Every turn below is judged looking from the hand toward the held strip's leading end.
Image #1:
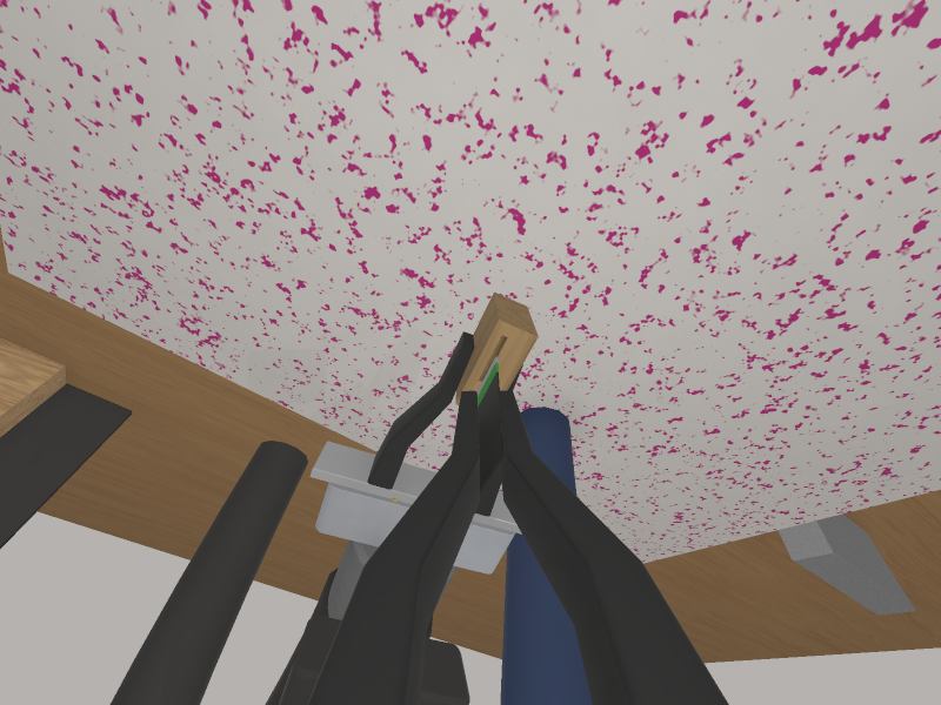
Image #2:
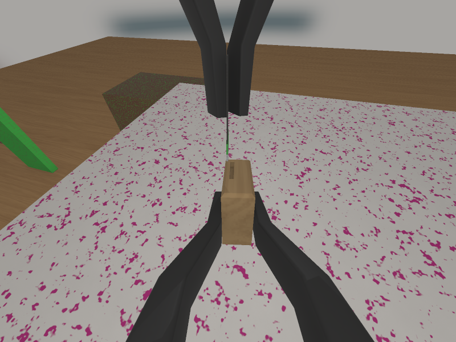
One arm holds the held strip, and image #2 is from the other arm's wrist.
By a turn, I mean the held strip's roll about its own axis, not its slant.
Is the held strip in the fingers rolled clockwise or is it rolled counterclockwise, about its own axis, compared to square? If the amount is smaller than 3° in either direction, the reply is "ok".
Clockwise

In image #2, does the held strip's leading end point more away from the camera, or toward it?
Away
